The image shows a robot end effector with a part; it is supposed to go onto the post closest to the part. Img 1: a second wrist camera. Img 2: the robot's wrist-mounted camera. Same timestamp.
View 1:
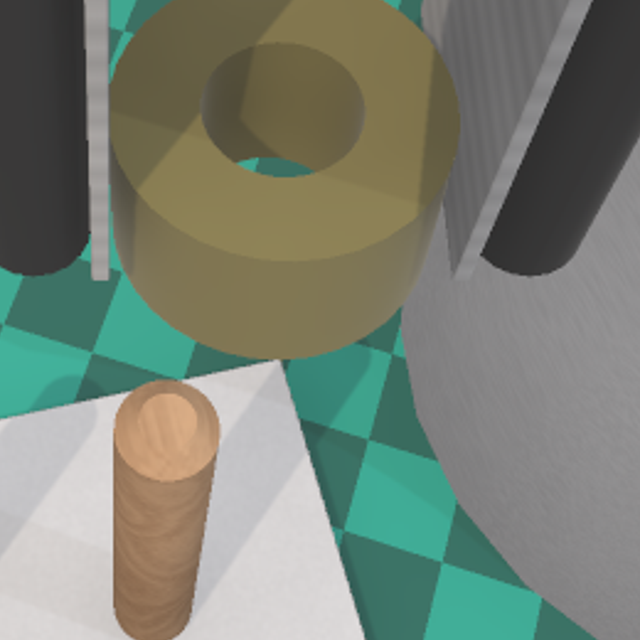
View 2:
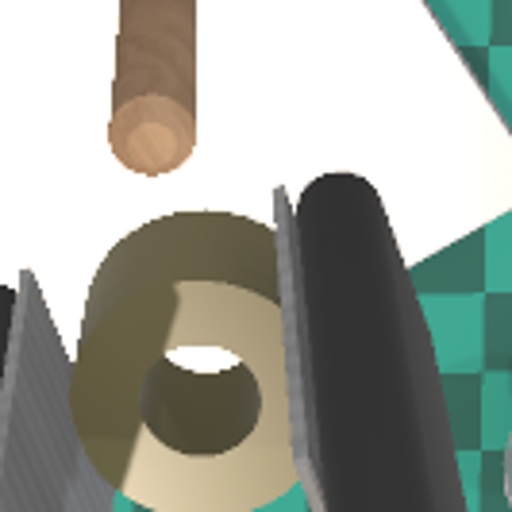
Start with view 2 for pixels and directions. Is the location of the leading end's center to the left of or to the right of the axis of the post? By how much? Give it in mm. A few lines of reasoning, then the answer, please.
Leading end at [205, 320], post at [151, 145]
Gap along the axis ≈ 31.9 mm
Pushed straight on, it lands at [203, 126]
Its miss has a component of 51.2 px to the right
Scale that way ≈ 11.16 px/mm
Offset = 51.2 / 11.16 = 4.6 mm
So: 4.6 mm right
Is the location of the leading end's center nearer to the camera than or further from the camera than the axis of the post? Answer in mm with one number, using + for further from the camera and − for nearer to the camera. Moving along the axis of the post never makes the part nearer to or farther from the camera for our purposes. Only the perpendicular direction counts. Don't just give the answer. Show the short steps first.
View 2: leading end at [205, 320], post at [151, 145]
View 1: leading end at [269, 219], post at [167, 420]
Let g be the gap along the axis, d the offset away from view 2's camera, and s the offset to the right in view 2
s ≈ 4.6 mm
In view 2 it looks 12.6 mm out along the axis: 0.45 g + 0.89 d - 0.02 s = 12.6
In view 1 it looks 11.9 mm out along the axis: 0.36 g - 0.9 d - 0.25 s = 11.9
Solving: g = 31.8 mm, d = -1.8 mm
So: -1.8
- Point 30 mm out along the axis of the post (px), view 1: [182, 236]
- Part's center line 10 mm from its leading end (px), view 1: [281, 120]
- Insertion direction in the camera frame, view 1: [0.00, 0.50, 0.87]
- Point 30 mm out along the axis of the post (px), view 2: [144, 327]
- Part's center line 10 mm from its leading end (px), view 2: [200, 392]
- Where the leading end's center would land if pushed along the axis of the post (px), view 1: [234, 419]
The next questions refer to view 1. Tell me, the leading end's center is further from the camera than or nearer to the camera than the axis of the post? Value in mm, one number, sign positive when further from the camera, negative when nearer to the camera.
0.9
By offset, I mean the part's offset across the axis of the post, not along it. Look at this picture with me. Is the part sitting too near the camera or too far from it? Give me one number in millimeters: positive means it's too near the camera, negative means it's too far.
-0.9 mm
